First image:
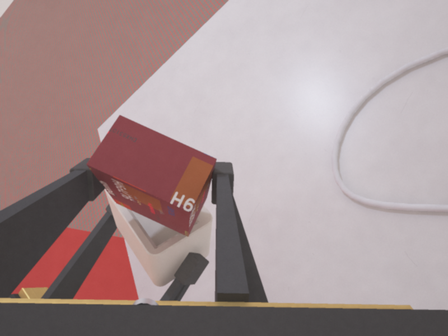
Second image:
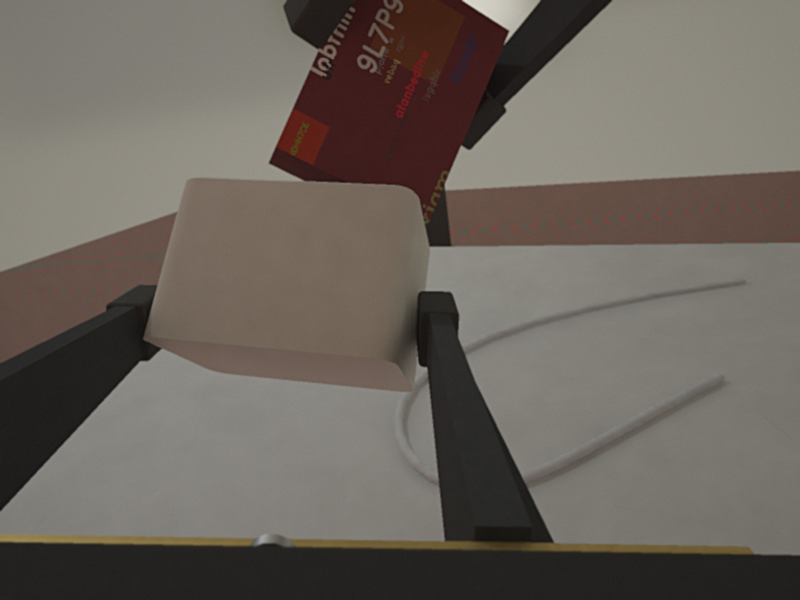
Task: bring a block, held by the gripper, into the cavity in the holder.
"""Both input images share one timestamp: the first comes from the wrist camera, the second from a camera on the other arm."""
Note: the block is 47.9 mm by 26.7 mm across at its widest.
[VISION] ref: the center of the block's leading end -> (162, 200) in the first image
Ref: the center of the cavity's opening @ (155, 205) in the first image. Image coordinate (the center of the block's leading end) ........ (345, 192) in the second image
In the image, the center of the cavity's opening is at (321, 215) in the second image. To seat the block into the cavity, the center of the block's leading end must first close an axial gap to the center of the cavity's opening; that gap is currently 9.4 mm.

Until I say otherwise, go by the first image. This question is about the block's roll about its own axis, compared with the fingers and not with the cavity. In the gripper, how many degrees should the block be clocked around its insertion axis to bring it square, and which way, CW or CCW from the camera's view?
23° CCW
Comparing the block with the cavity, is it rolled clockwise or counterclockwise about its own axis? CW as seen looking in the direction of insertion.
counterclockwise
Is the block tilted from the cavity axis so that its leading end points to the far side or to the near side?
far side
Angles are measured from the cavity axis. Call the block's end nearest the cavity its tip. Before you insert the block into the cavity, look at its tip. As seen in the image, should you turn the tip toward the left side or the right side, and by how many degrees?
The left side, 2 degrees
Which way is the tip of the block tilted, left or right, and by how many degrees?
Right, 2 degrees
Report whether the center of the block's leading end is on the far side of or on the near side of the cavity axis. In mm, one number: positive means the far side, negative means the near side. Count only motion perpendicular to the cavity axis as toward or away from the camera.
-3.6
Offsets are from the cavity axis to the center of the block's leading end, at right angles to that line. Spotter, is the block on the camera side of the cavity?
Yes
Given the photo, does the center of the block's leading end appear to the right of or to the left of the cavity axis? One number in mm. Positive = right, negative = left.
4.7
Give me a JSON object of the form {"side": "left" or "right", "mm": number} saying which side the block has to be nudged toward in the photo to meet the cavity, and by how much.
{"side": "left", "mm": 4.7}
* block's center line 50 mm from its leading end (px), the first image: (155, 172)
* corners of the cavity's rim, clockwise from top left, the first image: (118, 190), (154, 172), (194, 221), (156, 244)
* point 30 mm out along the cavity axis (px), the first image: (151, 175)
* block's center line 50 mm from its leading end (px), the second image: (409, 45)
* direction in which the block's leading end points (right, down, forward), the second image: [-0.39, 0.92, -0.06]
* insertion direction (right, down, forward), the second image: [-0.12, 0.94, -0.30]
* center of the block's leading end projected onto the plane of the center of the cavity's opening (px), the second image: (340, 220)
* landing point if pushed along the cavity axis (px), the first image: (163, 209)
